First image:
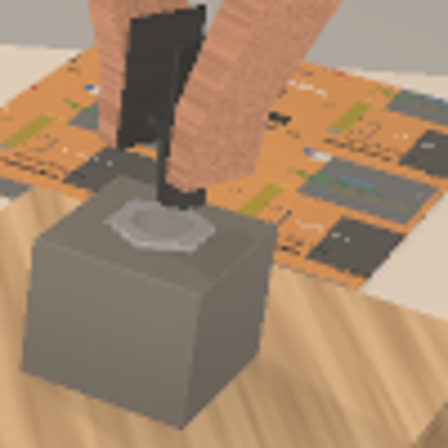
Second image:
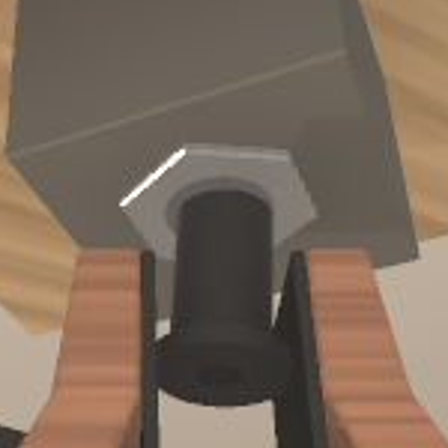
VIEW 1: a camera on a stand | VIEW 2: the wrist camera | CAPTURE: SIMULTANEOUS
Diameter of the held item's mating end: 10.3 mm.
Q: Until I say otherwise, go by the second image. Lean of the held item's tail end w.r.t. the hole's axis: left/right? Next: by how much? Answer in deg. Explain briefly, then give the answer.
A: Tip at [225, 218]
10 mm back along its center line: [222, 297]
If it were straight, that would be at [230, 295]
The difference has a component of 8.2 px left
At about 9.81 px/mm, that's 8.2 / 9.81 = 0.8 mm
Its tail end leans asin(0.8 / 10) = 5° that way, so its tip points right
Answer: 5° left
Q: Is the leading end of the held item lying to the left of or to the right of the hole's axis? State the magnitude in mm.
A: 0.6 mm right
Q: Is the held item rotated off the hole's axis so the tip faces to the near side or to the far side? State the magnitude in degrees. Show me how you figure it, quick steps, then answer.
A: Tip at [225, 218]
10 mm back along its center line: [222, 297]
If it were straight, that would be at [230, 295]
The difference has a component of 1.8 px to the far side
At about 5.38 px/mm, that's 1.8 / 5.38 = 0.3 mm
Its tail end leans asin(0.3 / 10) = 2° that way, so its tip points to the near side
Answer: 2° to the near side
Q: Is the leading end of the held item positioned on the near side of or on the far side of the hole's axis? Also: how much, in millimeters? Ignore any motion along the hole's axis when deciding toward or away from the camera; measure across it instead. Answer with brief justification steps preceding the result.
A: The second image: tip at [225, 218], hole at [219, 212]
The first image: tip at [181, 199], hole at [161, 222]
Let g be the gap along the axis, d the offset away from the second image's camera, and s the offset to the right in the second image
s ≈ 0.6 mm
In the second image it looks 0.7 mm out along the axis: 0.79 g + 0.62 d = 0.7
In the first image it looks 5.3 mm out along the axis: 0.89 g - 0.34 d - 0.29 s = 5.3
Solving: g = 4.4 mm, d = -4.5 mm
Answer: 4.5 mm to the near side
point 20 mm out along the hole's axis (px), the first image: [173, 134]
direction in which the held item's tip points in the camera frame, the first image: [-0.01, 0.91, 0.42]
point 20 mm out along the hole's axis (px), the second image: [229, 365]
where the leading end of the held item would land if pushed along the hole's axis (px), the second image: [222, 187]
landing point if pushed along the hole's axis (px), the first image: [178, 218]
